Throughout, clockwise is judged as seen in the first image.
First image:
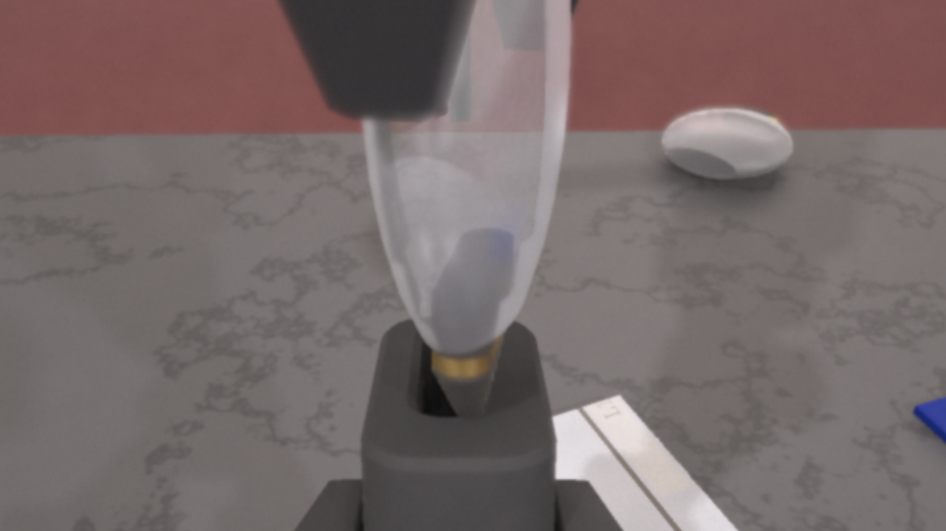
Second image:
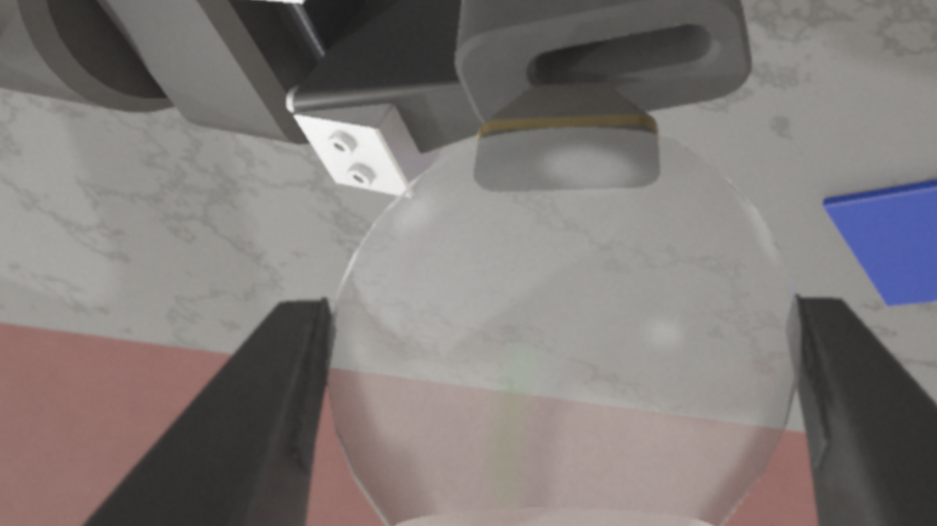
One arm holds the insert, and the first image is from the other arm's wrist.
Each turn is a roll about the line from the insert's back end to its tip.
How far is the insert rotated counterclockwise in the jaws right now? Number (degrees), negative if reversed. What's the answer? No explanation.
5

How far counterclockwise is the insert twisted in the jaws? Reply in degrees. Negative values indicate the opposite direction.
5
